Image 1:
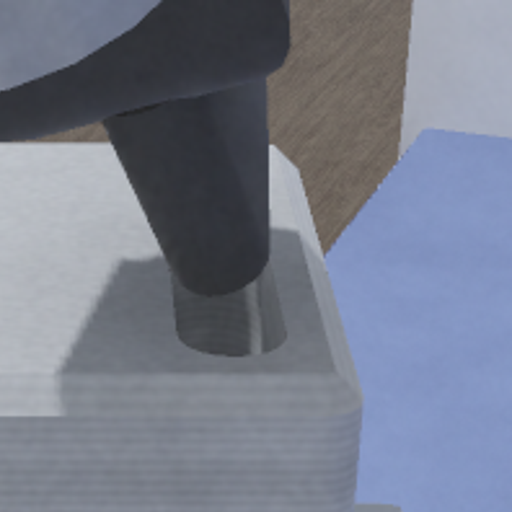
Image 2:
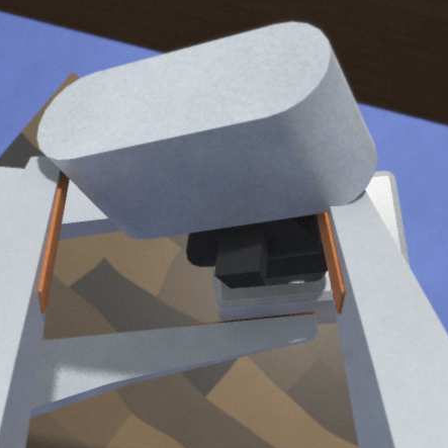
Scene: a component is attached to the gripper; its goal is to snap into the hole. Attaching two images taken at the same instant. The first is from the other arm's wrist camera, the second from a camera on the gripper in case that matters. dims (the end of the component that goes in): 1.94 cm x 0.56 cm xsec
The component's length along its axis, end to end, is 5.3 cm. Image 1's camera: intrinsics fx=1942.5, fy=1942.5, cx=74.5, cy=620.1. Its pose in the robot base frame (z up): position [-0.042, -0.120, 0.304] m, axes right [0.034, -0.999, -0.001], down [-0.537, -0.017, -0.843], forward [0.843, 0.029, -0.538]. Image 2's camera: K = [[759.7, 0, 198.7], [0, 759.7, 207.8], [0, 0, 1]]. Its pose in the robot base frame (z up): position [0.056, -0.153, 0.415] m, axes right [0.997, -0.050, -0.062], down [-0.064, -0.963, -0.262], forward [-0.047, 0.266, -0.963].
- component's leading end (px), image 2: (293, 263)
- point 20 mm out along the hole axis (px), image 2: (283, 249)
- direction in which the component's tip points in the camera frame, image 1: [0.36, 0.54, 0.76]
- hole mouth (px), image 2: (278, 270)
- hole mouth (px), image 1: (223, 285)
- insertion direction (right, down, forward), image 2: [0.06, 0.26, 0.96]
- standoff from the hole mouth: 5.5 mm

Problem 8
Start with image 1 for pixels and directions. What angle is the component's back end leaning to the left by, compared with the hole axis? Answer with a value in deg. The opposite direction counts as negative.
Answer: +19.0

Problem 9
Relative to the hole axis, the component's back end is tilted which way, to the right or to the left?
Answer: left

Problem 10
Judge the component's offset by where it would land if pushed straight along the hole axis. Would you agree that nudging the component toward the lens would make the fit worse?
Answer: No

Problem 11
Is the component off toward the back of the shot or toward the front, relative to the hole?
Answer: Toward the back
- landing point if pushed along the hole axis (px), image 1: (220, 267)

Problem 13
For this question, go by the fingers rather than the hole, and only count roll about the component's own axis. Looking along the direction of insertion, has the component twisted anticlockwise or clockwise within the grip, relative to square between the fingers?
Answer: clockwise

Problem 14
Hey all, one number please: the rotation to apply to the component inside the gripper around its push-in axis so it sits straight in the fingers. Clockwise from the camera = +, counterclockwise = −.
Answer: -8.4°
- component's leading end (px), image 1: (224, 178)

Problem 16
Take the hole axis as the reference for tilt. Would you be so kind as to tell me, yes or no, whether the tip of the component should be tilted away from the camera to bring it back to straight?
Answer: No

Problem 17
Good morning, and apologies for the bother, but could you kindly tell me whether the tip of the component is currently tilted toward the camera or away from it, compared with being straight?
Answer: Away
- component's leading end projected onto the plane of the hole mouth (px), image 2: (291, 268)
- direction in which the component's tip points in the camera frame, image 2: [0.43, 0.53, 0.73]

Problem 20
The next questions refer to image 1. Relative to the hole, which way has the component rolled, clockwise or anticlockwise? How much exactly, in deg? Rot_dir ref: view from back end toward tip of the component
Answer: clockwise, 7.0 degrees

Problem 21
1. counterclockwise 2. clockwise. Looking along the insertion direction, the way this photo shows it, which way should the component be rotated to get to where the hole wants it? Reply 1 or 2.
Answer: 1
